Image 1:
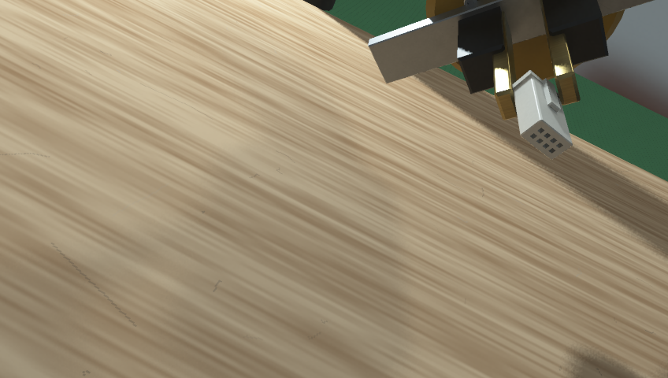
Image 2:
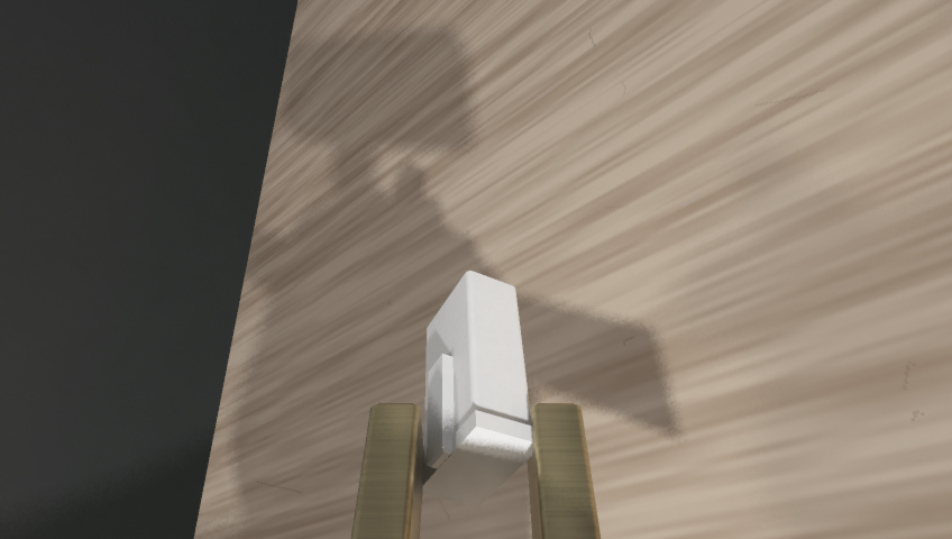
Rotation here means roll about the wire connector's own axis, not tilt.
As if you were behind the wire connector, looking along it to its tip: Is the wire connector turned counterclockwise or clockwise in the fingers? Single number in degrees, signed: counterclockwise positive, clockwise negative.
-28

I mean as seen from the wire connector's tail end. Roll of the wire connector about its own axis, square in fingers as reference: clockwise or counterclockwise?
Clockwise
